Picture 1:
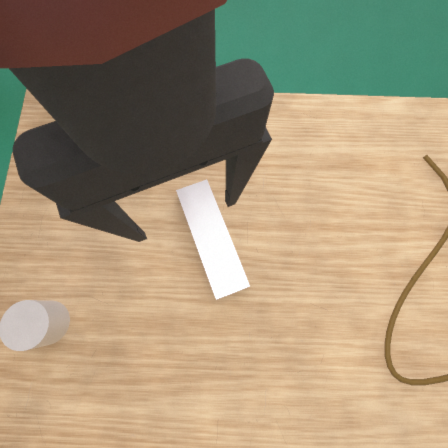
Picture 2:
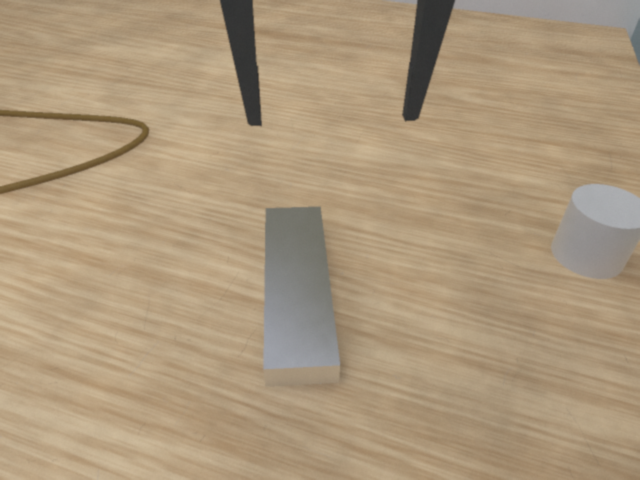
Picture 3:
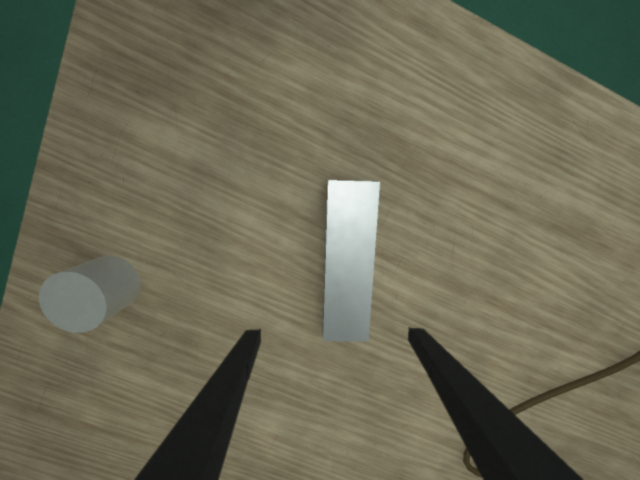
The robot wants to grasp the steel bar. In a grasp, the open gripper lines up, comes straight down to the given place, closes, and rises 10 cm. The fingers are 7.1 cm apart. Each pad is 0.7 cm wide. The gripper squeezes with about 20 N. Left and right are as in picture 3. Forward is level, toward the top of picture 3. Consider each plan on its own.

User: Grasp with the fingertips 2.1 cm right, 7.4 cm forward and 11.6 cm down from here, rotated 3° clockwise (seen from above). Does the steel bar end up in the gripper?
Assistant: No

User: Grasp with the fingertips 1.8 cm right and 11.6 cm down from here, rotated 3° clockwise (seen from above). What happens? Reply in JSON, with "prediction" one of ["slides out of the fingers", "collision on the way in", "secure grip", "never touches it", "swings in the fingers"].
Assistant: {"prediction": "secure grip"}

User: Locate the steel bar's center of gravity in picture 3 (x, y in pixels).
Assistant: [348, 263]

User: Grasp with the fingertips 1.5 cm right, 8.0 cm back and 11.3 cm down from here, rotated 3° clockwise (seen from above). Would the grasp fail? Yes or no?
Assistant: Yes

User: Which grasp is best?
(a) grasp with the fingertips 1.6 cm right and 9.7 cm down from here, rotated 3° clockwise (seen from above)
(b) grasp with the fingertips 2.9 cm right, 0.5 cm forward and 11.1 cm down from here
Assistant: (b)

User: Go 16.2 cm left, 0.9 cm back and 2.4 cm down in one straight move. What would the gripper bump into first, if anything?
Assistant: Nothing

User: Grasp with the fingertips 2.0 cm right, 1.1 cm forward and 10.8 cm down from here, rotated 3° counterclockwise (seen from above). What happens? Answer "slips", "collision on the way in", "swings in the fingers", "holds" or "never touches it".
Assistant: holds

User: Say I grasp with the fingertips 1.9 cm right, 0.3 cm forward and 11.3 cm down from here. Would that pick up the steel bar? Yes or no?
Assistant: Yes

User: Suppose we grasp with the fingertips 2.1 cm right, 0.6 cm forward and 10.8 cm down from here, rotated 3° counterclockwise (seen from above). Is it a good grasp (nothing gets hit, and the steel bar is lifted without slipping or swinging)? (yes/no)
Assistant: yes

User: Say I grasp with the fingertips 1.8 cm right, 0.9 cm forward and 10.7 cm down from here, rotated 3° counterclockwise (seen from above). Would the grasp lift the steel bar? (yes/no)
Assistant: yes
